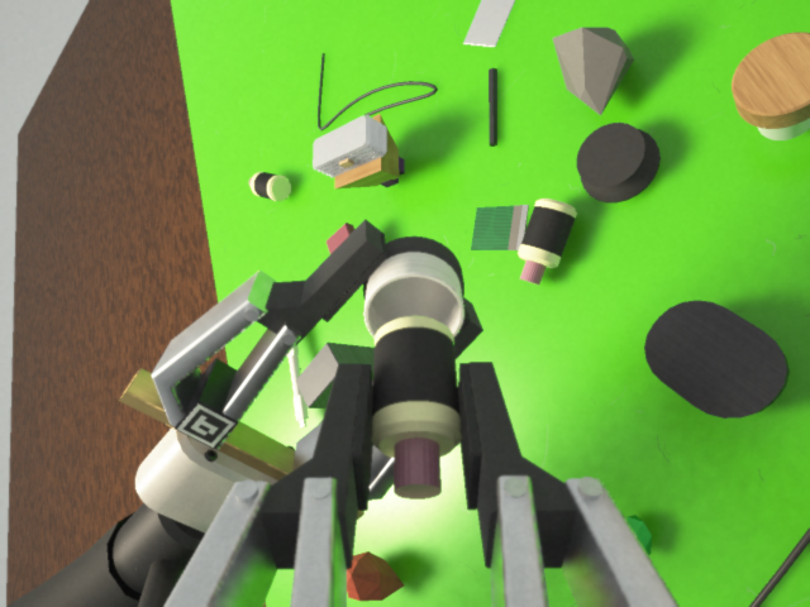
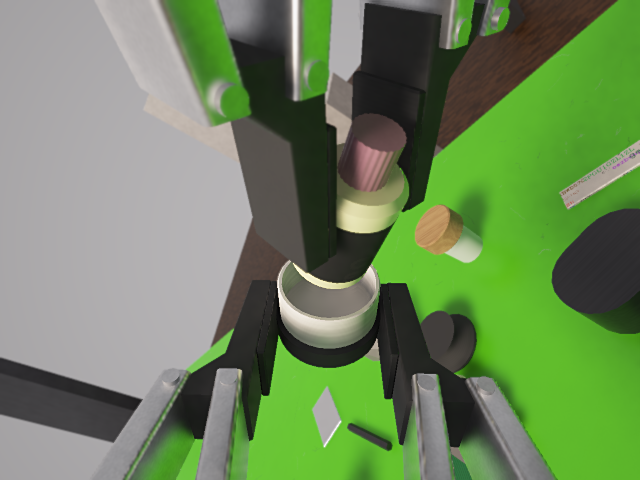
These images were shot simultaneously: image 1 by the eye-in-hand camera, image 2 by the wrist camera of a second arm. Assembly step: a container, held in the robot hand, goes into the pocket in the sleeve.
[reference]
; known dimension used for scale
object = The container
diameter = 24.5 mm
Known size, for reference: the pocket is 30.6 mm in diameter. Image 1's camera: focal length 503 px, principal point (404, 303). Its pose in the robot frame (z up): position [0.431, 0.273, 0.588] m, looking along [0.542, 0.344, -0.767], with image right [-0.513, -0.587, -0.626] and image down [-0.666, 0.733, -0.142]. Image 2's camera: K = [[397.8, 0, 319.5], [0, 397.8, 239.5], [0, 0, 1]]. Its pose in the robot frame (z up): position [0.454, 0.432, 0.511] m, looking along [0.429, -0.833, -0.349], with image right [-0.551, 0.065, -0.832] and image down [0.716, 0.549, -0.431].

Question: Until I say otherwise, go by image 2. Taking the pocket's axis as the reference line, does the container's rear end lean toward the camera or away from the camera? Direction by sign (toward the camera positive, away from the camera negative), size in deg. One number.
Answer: 13

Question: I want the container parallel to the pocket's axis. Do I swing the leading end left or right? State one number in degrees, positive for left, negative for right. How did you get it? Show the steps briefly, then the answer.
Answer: Leading end at (328, 256)
30 mm back along its center line: (355, 191)
If it were straight, that would be at (330, 172)
The difference has a component of 24.9 px right
At about 3.97 px/mm, that's 24.9 / 3.97 = 6.3 mm
Its rear end leans asin(6.3 / 30) = 12° that way, so its leading end points left
=> -12

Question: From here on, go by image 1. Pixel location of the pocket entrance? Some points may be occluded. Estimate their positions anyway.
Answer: (414, 316)

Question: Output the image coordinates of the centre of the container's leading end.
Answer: (414, 335)

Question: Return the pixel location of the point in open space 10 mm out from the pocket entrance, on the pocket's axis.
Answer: (414, 334)

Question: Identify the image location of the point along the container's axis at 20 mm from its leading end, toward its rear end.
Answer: (415, 392)

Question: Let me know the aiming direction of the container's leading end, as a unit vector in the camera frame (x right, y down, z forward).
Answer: [-0.01, -0.79, 0.62]

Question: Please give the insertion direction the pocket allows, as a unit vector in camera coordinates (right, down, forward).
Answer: [0.01, -0.56, 0.83]

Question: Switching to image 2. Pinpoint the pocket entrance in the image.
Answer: (328, 279)

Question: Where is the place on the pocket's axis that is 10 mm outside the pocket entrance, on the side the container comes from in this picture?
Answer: (329, 257)

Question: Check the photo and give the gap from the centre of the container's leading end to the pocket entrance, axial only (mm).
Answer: 10.3

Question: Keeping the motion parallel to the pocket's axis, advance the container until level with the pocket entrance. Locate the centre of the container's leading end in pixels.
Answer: (328, 279)

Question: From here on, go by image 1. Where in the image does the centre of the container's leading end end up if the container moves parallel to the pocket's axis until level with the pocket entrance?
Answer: (413, 316)

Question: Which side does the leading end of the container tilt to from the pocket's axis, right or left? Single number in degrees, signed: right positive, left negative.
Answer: 0
